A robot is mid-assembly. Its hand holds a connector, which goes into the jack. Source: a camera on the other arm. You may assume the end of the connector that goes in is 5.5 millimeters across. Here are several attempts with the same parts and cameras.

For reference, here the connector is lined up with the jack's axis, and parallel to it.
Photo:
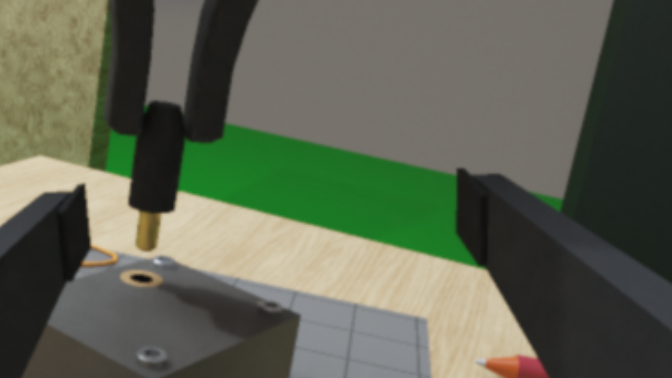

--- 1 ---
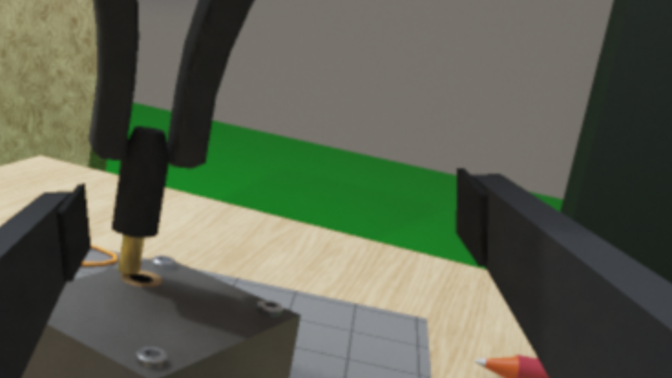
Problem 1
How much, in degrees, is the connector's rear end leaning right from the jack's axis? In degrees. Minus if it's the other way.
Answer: 1
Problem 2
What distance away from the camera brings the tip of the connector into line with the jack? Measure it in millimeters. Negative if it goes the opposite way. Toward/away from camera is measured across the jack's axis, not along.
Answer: -0.5
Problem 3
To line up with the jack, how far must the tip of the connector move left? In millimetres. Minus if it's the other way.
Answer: -3.3
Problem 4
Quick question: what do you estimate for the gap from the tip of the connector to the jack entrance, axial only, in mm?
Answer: 0.8 mm

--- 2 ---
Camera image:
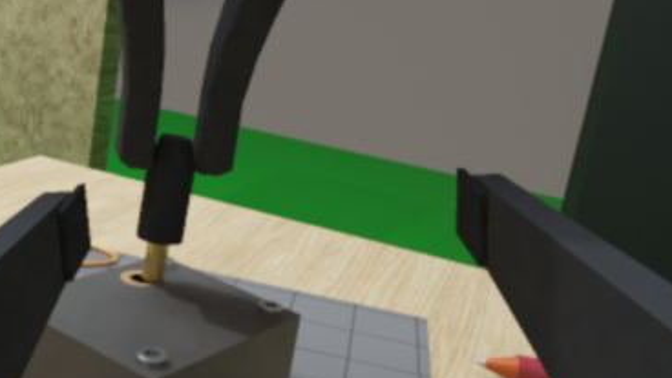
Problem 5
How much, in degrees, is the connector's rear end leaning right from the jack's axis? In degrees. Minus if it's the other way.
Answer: 1
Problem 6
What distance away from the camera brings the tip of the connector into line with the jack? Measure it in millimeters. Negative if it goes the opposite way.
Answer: 1.0
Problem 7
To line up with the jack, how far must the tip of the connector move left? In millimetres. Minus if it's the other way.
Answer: 2.7
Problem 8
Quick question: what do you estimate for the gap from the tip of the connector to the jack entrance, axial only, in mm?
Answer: 0.2 mm

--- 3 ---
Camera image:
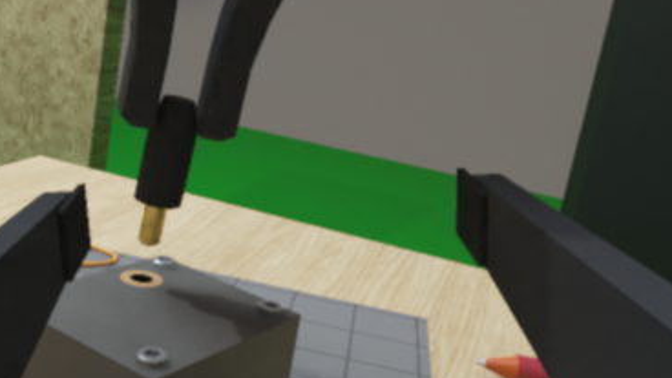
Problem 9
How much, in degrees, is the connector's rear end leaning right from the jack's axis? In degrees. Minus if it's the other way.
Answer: 4
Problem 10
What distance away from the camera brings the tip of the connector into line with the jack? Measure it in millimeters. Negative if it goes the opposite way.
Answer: 2.3
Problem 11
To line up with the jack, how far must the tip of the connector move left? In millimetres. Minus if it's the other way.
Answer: 0.5
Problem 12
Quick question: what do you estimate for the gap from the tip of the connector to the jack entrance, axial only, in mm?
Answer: 10.0 mm

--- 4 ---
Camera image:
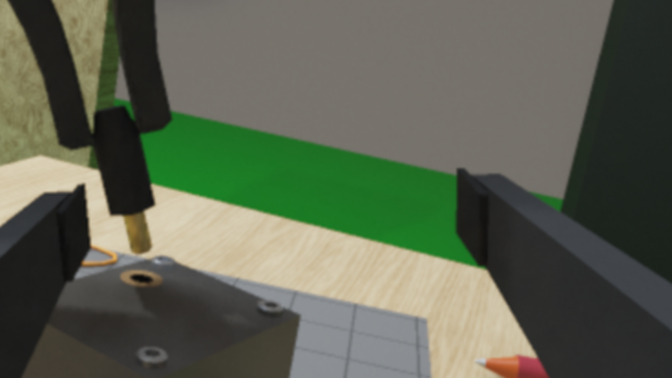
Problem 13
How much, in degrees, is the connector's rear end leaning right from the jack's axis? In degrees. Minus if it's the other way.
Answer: -20
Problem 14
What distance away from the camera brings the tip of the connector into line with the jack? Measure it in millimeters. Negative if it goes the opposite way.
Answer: -1.1
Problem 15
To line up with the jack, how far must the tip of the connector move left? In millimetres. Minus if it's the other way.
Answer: -0.6
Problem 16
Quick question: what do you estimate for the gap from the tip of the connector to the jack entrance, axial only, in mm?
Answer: 6.5 mm

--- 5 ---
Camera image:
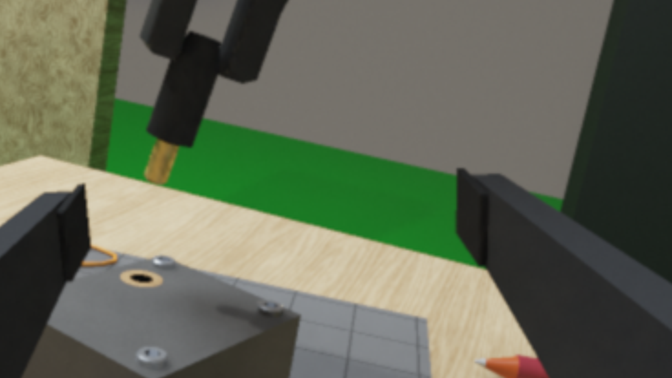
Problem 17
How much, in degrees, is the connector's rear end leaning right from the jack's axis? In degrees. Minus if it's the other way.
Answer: 11
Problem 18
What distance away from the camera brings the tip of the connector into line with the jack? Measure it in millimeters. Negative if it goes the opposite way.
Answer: 2.6
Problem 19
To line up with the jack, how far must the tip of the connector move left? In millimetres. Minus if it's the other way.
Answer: -0.1
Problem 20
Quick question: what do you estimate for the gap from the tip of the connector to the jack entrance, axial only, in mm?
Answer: 25.6 mm

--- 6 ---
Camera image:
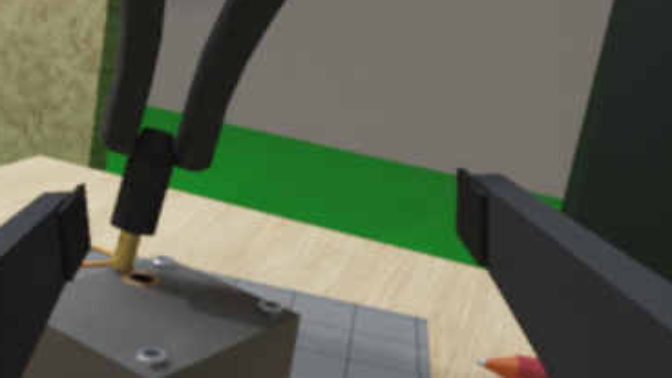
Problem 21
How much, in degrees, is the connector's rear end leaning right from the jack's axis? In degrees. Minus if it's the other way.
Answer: 7
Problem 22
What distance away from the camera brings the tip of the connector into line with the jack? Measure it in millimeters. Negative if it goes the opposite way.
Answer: -2.2
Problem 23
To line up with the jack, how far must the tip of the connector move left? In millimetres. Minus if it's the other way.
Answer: -5.2
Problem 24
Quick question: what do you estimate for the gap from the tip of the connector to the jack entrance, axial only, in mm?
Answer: 0.5 mm

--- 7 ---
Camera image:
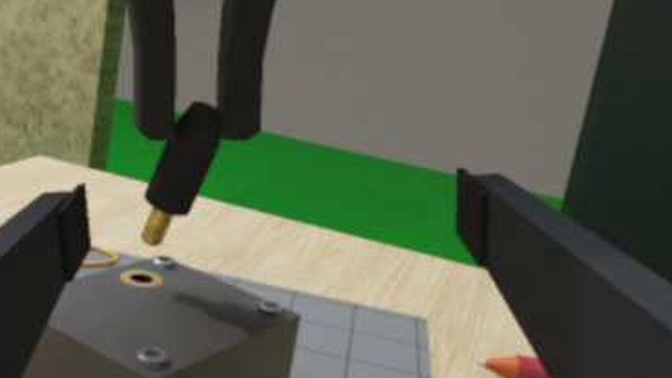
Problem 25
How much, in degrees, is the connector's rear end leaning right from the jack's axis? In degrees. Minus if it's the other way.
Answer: 14
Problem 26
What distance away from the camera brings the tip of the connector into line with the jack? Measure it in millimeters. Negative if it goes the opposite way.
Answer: 4.0
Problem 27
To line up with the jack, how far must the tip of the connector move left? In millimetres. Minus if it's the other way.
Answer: 0.9
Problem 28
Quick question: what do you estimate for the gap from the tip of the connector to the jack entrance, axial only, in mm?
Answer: 11.0 mm
